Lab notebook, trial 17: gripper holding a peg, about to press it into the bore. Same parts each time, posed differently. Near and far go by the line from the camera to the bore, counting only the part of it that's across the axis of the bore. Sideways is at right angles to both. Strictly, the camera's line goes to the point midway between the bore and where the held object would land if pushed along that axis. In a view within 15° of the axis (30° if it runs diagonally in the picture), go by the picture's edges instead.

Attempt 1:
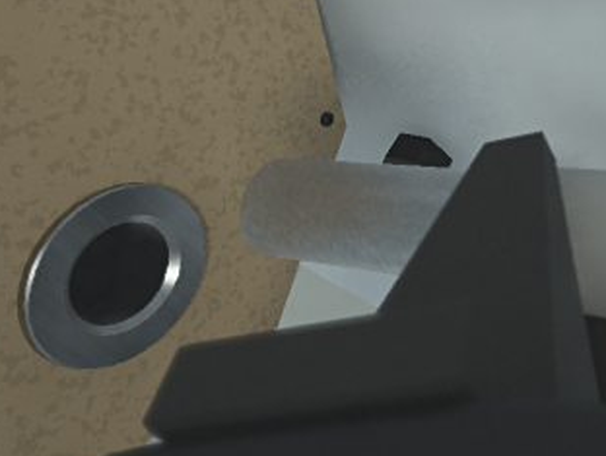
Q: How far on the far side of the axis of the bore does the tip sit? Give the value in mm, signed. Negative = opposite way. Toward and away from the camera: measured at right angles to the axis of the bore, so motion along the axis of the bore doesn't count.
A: +7.6
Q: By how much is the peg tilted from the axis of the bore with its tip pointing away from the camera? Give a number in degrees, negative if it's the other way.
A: 0
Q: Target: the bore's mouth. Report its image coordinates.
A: (126, 273)

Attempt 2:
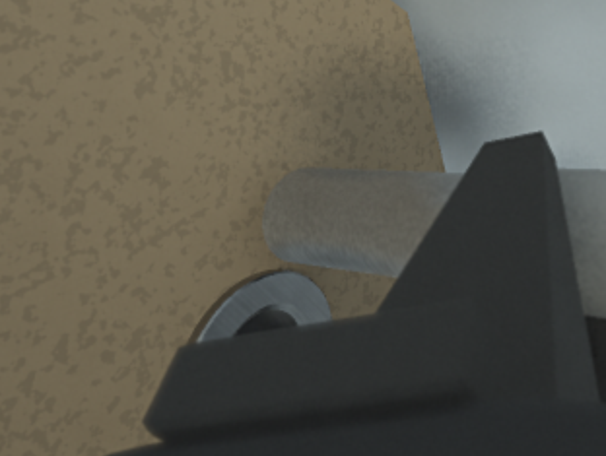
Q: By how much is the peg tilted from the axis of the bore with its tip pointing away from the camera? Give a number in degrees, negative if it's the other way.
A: +3
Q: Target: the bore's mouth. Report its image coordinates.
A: (266, 363)

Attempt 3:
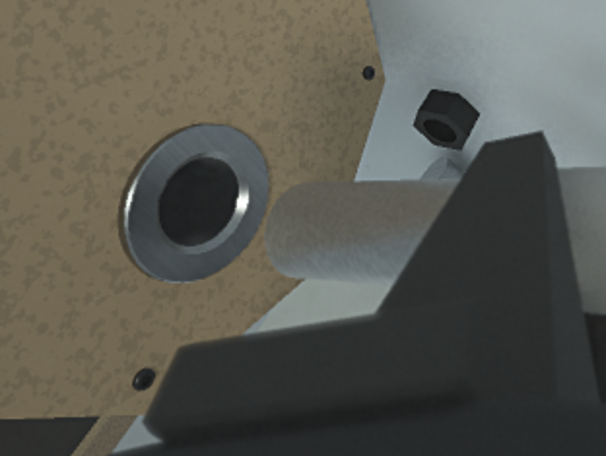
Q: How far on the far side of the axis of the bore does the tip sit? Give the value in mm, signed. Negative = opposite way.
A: +2.9
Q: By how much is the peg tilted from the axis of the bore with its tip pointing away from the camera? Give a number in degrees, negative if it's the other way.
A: +6
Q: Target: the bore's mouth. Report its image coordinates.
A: (205, 201)

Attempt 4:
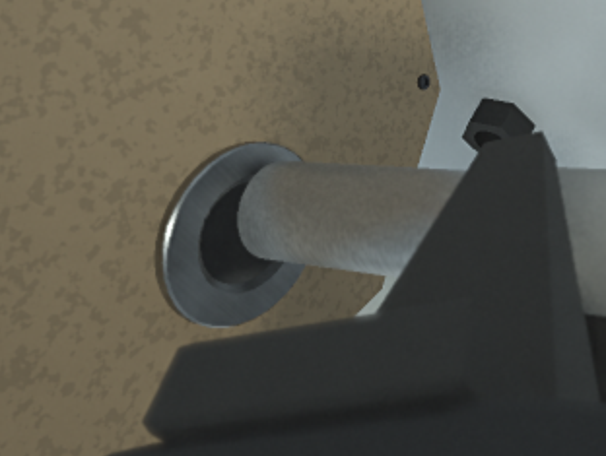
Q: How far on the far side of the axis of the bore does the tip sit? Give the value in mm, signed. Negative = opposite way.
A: +2.5
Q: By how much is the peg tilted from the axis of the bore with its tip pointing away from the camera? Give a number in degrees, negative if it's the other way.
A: -1
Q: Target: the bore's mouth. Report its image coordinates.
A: (251, 232)
